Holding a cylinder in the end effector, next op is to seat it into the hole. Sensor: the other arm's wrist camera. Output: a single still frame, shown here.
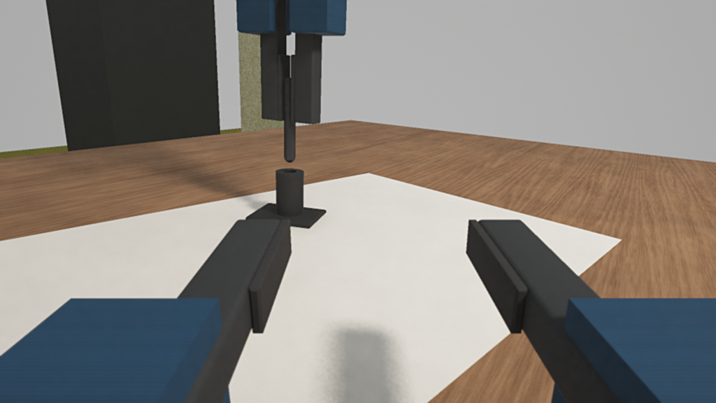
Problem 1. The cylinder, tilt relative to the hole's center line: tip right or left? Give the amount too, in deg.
0°
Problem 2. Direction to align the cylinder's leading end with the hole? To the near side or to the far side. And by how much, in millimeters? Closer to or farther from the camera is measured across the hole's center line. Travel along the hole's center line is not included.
Unclear from this view: somewhere between 5.0 mm to the near side and 7.0 mm to the far side. I'd look again from closer, or from another side.
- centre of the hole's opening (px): (289, 171)
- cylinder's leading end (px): (289, 162)
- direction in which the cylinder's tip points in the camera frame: [-0.05, 0.96, 0.28]
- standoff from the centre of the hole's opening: 5.4 mm
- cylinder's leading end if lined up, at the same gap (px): (289, 162)
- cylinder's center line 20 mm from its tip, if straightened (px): (289, 128)
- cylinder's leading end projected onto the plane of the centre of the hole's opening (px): (289, 171)
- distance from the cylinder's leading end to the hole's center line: 0.0 mm
